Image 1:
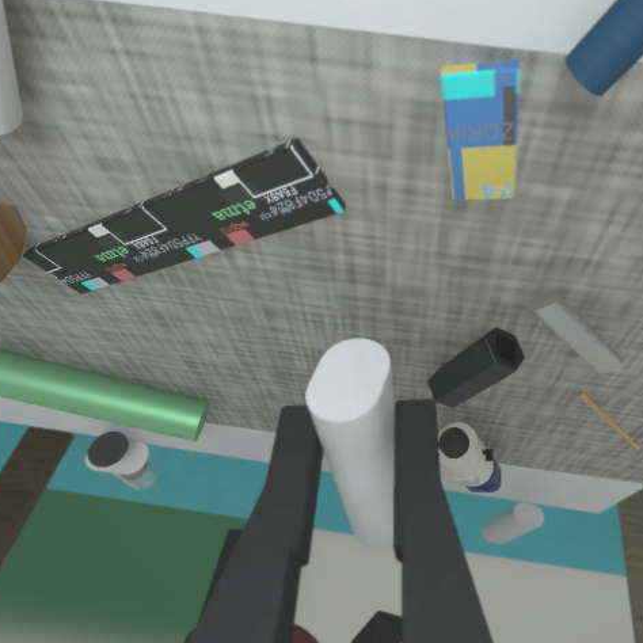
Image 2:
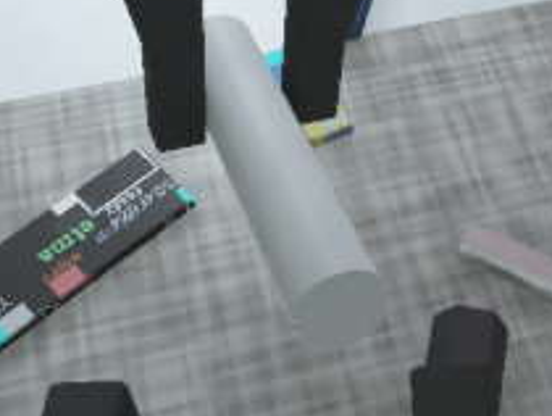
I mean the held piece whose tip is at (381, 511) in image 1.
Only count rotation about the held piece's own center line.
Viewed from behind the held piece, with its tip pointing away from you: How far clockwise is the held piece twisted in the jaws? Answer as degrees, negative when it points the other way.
15

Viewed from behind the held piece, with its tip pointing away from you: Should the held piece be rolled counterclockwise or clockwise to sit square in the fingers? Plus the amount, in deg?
counterclockwise, 15 degrees
